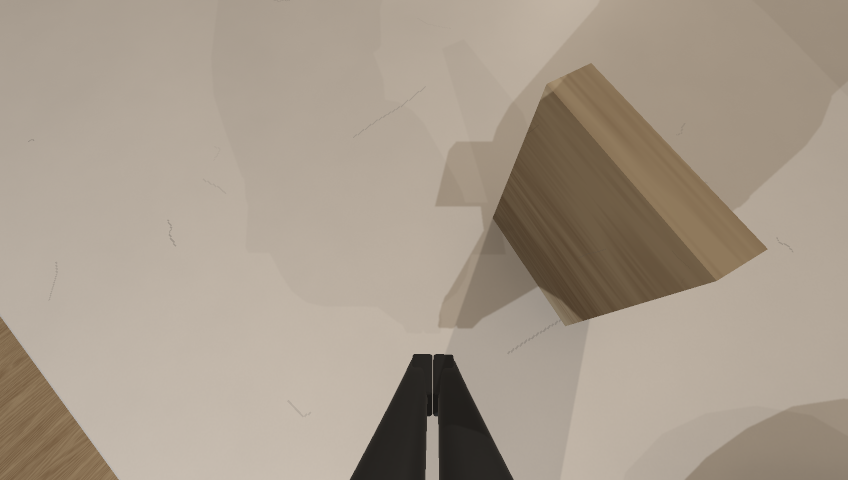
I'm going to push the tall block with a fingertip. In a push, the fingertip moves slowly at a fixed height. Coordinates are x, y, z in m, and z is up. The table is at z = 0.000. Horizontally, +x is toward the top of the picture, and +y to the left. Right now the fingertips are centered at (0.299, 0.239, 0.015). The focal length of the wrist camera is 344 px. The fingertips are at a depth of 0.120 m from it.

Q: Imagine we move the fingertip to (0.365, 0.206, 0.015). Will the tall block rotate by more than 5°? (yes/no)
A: yes

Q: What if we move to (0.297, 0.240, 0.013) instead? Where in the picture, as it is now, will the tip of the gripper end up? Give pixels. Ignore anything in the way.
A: (430, 368)
